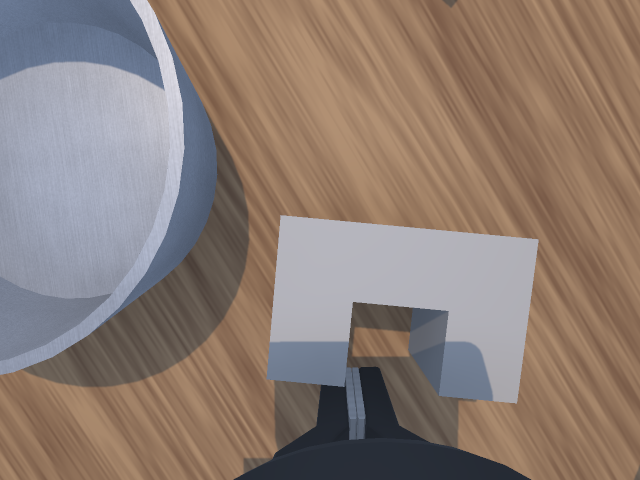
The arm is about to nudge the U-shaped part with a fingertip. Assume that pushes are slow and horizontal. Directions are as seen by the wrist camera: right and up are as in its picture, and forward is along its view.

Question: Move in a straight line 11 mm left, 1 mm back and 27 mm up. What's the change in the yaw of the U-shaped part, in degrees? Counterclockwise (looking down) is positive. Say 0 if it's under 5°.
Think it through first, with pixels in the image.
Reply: The push goes from [351, 379] to [322, 307].
In the image, it goes mostly up.
The center of mass is at [389, 288]. Projected to the push's height, it's at [384, 284].
The push's line passes left of the center of mass.
Pushing up, left of the center of mass, turns it clockwise.
Answer: -26
